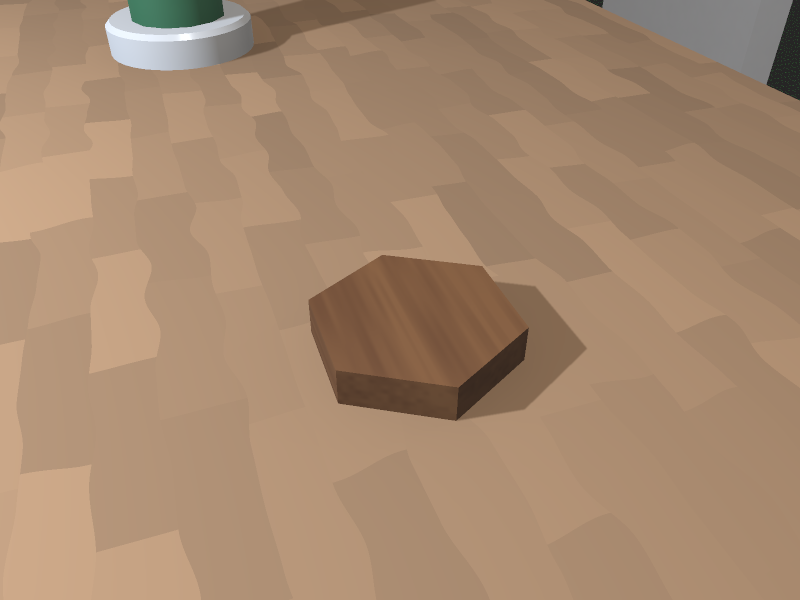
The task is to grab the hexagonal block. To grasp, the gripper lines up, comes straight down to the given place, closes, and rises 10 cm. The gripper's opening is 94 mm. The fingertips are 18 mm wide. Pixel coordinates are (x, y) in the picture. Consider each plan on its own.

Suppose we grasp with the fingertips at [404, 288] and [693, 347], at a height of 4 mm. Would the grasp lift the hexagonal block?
No

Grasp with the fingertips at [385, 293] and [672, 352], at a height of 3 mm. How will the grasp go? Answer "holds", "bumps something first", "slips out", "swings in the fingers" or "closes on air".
bumps something first

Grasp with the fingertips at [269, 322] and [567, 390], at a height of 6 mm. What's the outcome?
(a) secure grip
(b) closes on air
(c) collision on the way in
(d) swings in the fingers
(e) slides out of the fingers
a

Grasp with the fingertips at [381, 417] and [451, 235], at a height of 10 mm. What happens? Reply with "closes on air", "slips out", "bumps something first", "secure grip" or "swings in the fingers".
secure grip

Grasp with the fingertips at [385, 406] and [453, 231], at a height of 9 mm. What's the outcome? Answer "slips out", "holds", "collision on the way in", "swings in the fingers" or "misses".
holds

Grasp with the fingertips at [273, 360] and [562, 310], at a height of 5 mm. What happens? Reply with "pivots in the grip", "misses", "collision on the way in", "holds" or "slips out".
holds

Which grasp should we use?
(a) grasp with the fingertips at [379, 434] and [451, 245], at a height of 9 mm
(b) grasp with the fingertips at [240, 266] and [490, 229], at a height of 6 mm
(a)

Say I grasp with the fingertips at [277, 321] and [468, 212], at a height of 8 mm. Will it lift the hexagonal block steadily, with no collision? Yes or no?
No

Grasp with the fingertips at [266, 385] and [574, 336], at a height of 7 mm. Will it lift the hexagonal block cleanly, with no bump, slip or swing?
Yes
